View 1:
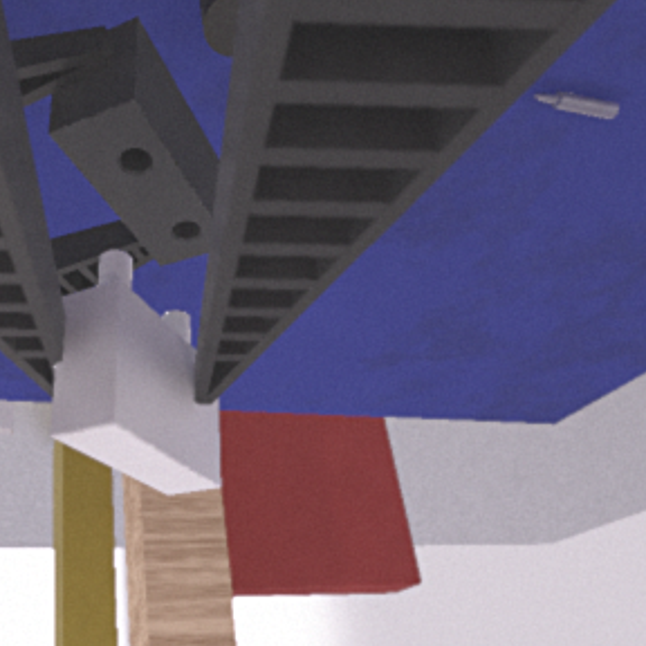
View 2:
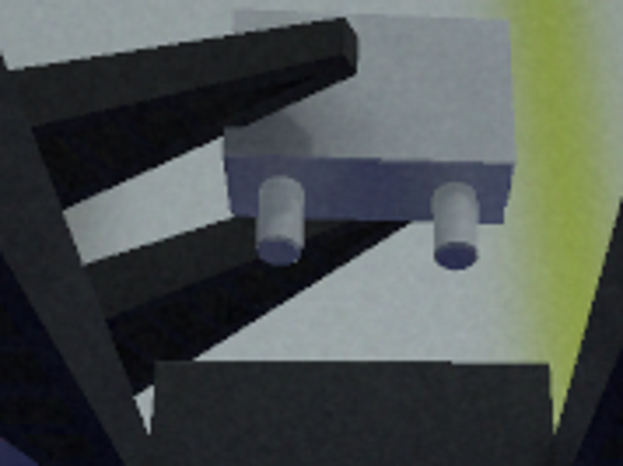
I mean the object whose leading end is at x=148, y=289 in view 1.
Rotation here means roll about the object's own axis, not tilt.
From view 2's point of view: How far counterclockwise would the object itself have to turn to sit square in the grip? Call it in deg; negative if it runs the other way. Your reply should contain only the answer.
30
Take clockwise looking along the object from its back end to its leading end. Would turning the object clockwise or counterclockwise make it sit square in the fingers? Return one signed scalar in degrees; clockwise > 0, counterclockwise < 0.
30
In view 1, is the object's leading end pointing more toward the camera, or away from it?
Away
